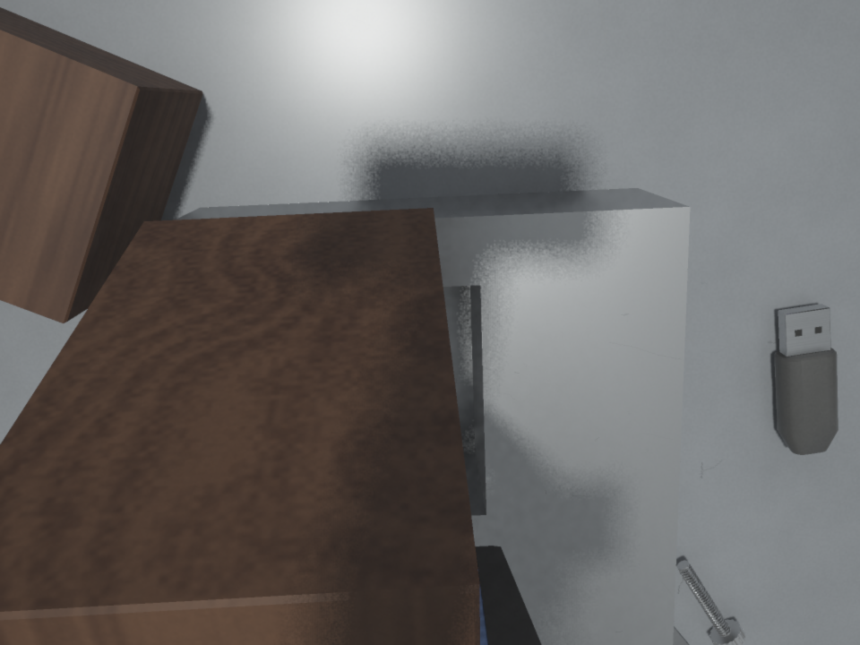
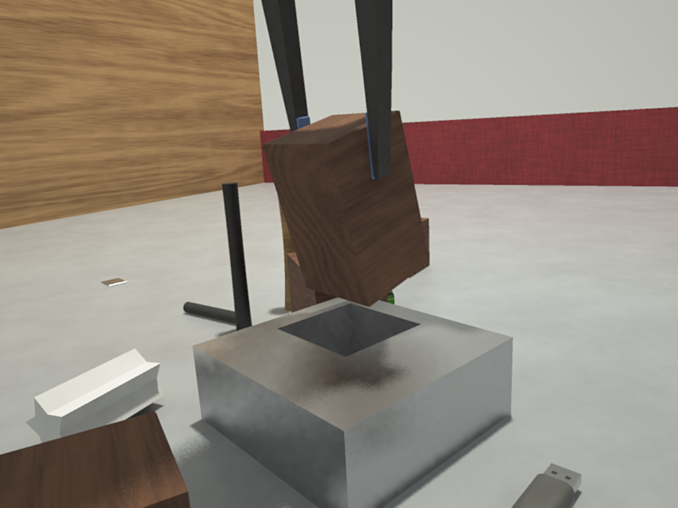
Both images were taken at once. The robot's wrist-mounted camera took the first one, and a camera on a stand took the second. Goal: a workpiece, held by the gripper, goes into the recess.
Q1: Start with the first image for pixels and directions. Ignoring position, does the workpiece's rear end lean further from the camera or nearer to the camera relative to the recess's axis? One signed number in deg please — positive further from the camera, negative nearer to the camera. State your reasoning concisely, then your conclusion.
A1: If it were straight, the workpiece would be seen about 17° from end-on
It's seen about 32° from end-on
Its rear end leans 32 - 17 = 15° further from the camera, so its leading end points nearer to the camera
So: +15
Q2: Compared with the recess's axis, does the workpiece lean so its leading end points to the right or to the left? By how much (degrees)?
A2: left, 5°
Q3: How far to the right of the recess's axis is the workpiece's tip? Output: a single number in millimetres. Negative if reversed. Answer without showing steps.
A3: -15.1
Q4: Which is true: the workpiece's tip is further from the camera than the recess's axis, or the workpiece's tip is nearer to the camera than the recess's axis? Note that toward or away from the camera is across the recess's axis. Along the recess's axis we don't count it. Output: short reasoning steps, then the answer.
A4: The first image: leading end at [305, 336], recess at [361, 410]
The second image: leading end at [367, 275], recess at [348, 326]
Let g be the gap along the axis, d the offset away from the first image's camera, and s the offset to the right in the first image
s ≈ -15.1 mm
In the first image it looks -12.3 mm out along the axis: 0.36 g + 0.93 d + 0.11 s = -12.3
In the second image it looks 27.9 mm out along the axis: 0.93 g - 0.14 d - 0.33 s = 27.9
Solving: g = 21.7 mm, d = -19.8 mm
So: nearer
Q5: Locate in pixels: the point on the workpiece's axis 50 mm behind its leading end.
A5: [273, 524]
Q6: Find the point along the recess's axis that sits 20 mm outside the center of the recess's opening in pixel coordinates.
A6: [355, 446]
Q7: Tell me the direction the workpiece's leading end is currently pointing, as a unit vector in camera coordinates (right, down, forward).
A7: [-0.04, -0.50, 0.86]
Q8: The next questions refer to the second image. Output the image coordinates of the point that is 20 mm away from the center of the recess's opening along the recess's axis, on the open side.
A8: [346, 290]
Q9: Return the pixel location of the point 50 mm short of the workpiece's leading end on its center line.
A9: [346, 193]
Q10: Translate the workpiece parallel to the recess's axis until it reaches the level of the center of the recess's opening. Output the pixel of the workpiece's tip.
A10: [368, 311]
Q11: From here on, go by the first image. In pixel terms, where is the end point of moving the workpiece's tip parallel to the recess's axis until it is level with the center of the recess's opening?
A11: [317, 309]
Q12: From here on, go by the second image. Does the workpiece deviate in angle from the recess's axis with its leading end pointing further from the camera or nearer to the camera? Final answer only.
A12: further
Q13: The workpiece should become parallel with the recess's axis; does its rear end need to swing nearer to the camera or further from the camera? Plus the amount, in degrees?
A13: further, 11°
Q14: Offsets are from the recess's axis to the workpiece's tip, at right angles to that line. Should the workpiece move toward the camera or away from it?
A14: toward
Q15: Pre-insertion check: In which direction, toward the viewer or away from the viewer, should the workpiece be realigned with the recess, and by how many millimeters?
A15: Toward the viewer, 22.0 mm
